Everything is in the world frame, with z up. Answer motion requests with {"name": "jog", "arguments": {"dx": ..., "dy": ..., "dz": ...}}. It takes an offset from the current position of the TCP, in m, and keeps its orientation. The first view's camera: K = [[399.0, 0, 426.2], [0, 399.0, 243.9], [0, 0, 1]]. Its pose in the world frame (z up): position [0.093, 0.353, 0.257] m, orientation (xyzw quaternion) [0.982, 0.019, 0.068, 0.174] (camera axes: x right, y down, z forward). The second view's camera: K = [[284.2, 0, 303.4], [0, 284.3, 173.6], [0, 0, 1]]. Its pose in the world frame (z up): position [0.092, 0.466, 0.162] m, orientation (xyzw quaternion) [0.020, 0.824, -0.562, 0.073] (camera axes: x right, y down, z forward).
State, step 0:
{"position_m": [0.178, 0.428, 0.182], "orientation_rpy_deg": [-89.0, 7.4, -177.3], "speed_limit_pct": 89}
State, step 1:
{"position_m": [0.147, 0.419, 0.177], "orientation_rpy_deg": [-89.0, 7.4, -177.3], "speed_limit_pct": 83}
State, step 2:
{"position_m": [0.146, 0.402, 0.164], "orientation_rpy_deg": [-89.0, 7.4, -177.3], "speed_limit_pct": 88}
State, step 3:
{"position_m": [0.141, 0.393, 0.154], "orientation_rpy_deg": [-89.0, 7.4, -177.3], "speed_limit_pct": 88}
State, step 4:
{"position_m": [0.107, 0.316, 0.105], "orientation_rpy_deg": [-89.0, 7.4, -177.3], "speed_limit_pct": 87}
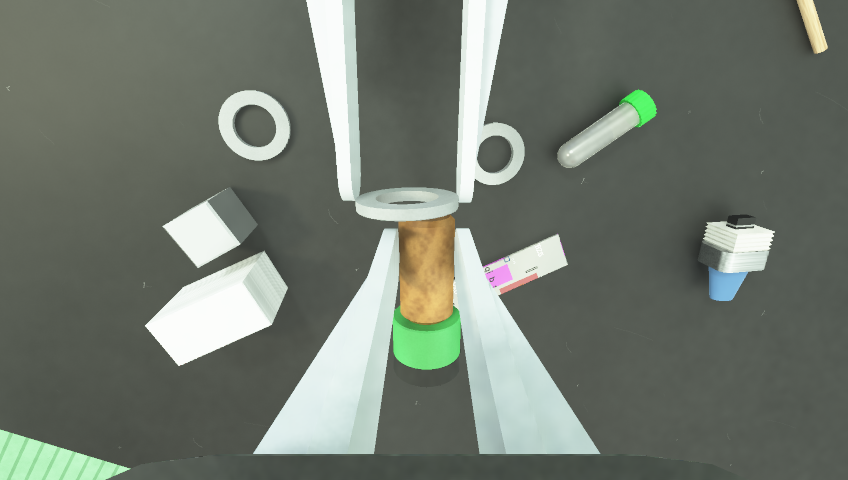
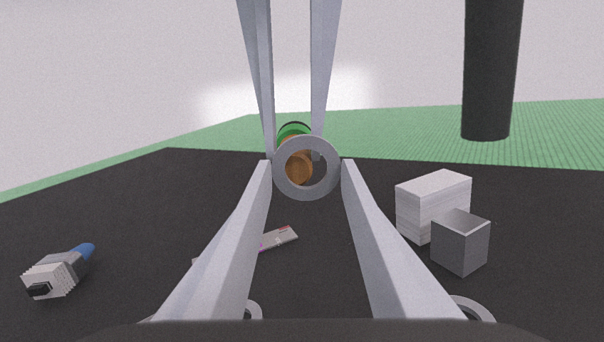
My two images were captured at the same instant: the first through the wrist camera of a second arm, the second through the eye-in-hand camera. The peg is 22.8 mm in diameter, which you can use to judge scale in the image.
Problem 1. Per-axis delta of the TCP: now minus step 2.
[-0.039, -0.086, -0.059]

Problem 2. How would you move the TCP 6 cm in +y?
{"name": "jog", "arguments": {"dx": 0.000, "dy": 0.060, "dz": 0.000}}
